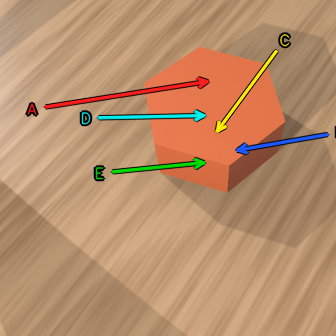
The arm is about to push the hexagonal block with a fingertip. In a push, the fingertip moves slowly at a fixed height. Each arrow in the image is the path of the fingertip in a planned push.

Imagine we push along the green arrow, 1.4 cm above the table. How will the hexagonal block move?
It slides, and turns counterclockwise by about 30° (seen from above).
